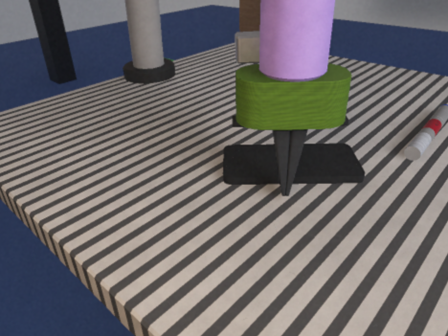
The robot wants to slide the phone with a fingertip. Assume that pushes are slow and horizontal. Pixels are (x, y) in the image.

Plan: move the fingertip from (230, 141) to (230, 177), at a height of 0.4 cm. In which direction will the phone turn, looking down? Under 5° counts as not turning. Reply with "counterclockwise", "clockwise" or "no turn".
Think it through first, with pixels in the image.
In the image, it goes mostly down.
The center of mass is at (289, 162).
The push's line passes left of the center of mass.
Pushing down, left of the center of mass, turns it counterclockwise.
Answer: counterclockwise
